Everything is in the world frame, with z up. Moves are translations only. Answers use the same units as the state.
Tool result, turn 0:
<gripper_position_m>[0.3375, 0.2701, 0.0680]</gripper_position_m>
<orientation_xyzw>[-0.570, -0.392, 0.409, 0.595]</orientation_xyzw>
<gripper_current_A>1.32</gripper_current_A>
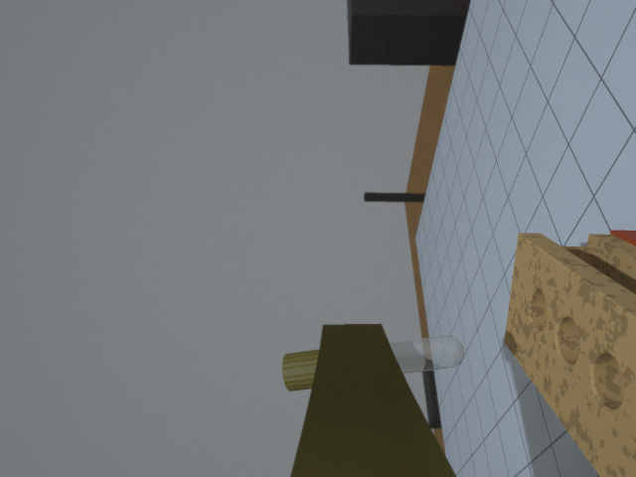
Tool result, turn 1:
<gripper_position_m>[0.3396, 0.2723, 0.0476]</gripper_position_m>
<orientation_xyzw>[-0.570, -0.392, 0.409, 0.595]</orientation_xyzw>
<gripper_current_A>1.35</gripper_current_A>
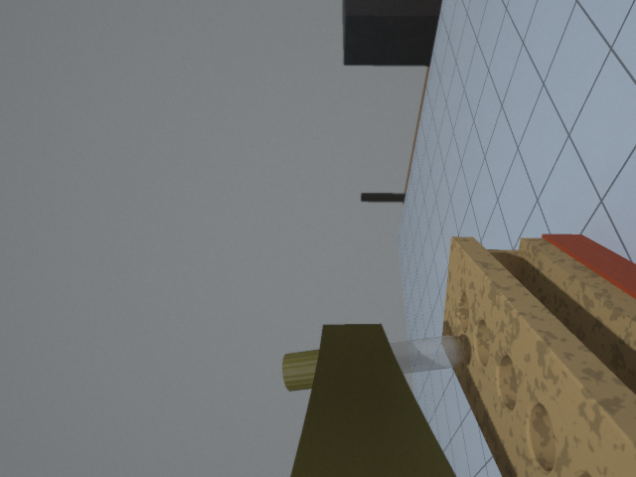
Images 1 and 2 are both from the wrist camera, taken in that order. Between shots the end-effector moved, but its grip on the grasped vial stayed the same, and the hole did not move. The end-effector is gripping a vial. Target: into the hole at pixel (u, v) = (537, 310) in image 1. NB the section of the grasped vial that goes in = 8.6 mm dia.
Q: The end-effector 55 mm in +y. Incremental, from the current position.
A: [0.0000, 0.0550, 0.0000]

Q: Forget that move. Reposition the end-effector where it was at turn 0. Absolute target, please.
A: [0.3375, 0.2701, 0.0680]
